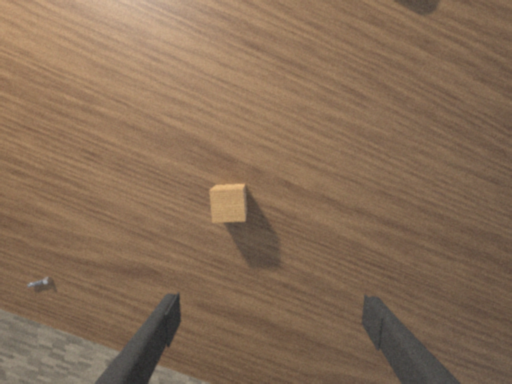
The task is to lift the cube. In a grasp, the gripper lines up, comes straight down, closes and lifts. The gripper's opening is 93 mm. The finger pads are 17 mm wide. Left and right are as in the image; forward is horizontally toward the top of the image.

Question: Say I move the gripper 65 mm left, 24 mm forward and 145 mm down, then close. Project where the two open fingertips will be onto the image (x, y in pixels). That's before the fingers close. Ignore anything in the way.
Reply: (164, 200) and (248, 201)

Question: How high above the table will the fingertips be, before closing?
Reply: 21 mm

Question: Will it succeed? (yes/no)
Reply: yes

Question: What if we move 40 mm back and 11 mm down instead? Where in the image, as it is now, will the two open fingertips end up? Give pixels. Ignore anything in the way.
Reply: (190, 355) and (349, 357)

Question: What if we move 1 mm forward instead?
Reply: (180, 305) and (362, 308)
